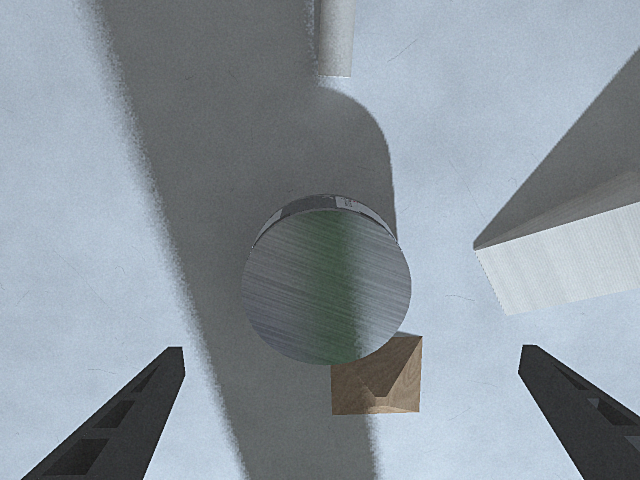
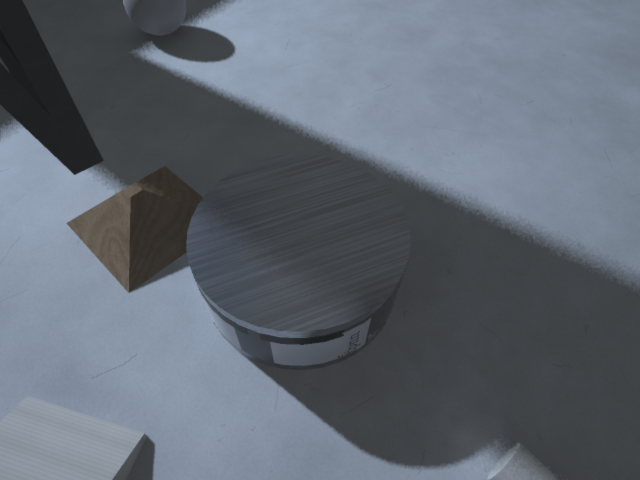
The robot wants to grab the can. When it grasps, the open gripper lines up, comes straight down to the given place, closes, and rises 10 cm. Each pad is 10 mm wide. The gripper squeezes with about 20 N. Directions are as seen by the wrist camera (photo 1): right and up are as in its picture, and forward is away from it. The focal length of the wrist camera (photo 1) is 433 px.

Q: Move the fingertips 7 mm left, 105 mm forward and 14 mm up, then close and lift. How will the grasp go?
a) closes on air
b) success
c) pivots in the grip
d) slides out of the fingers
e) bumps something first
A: b

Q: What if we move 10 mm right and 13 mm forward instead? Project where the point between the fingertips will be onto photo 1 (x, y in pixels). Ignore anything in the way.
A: [378, 348]

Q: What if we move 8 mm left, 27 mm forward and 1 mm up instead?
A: [323, 336]
